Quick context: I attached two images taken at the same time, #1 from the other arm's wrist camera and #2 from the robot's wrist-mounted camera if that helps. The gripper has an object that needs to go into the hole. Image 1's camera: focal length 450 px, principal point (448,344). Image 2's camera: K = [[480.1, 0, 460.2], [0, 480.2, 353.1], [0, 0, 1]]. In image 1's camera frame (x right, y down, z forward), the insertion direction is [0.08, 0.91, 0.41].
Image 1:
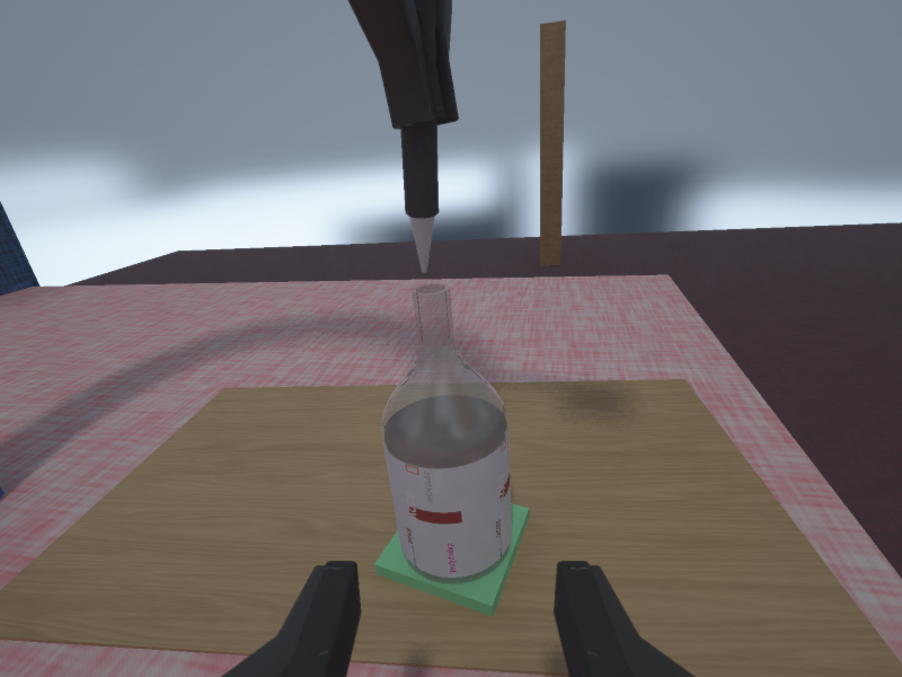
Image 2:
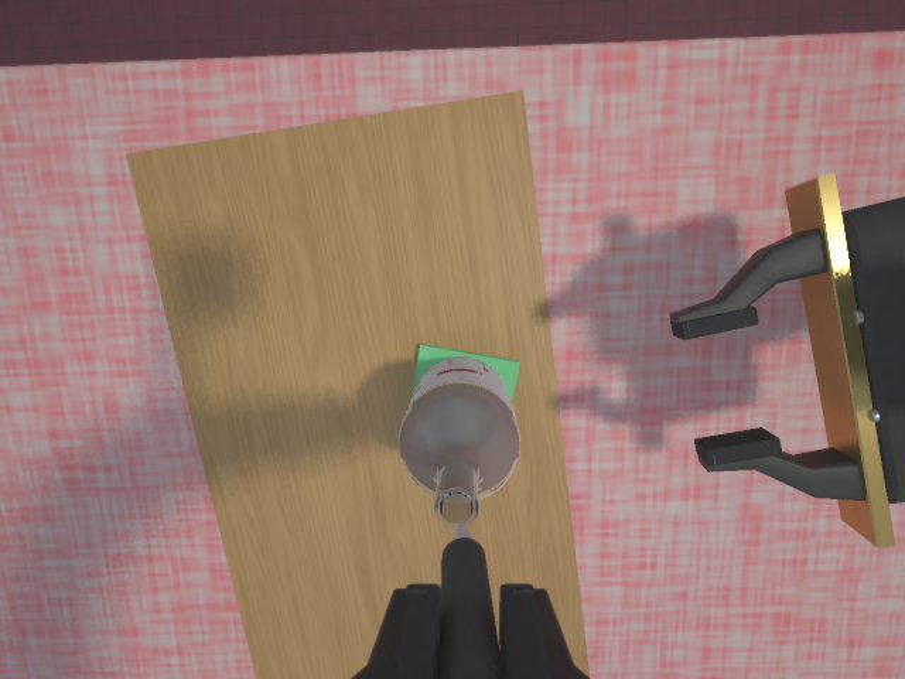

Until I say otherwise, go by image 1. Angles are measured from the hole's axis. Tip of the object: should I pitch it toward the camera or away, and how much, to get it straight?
Toward, 4°
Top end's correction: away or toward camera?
away
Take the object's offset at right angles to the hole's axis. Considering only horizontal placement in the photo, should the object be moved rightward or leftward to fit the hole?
It should be moved rightward.
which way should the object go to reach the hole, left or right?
right
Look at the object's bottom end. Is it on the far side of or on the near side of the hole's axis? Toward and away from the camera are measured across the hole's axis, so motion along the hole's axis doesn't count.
Near side
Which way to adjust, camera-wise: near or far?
Far.
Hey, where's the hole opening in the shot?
(430,288)
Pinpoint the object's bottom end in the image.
(424,272)
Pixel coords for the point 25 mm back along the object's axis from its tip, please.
(421,198)
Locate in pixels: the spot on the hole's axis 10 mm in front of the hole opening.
(428,261)
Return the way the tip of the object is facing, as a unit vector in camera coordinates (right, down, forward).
[0.01, 0.89, 0.46]
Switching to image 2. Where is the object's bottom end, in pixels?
(461,522)
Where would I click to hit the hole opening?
(456,508)
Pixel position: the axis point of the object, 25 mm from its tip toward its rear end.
(464,568)
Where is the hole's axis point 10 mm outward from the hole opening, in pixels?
(455,525)
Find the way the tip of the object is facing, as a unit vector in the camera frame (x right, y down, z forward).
[-0.02, -0.09, 1.00]
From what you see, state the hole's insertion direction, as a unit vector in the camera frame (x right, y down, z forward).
[0.01, -0.17, 0.98]
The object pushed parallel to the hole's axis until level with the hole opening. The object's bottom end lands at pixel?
(461,511)
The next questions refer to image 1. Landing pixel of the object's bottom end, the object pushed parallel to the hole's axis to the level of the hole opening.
(426,290)
